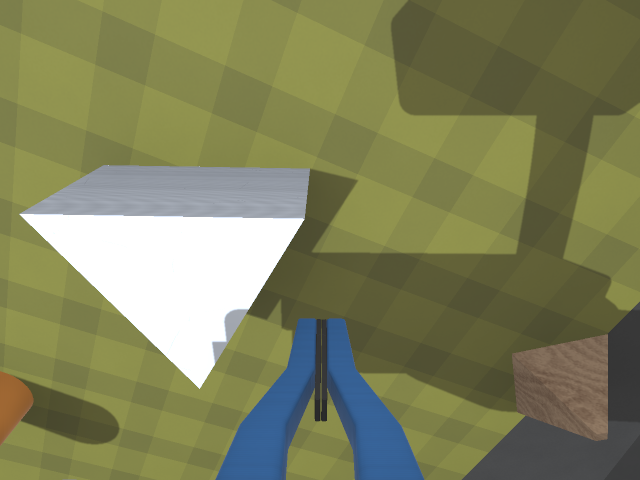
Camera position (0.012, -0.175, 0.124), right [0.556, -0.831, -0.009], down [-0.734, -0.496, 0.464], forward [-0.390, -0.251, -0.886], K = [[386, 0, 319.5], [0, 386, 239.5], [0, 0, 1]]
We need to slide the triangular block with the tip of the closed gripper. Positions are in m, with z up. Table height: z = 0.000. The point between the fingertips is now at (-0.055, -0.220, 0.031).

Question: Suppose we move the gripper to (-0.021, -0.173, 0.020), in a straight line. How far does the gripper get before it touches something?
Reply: About 0.019 m

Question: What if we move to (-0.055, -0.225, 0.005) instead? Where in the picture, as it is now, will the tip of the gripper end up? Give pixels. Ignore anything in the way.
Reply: (334, 289)

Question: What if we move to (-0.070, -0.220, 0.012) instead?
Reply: (298, 322)

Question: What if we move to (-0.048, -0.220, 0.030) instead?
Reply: (334, 313)

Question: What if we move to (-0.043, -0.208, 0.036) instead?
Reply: (310, 295)

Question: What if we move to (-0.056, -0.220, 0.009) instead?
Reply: (321, 290)

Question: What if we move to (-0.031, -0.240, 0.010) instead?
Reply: (409, 271)
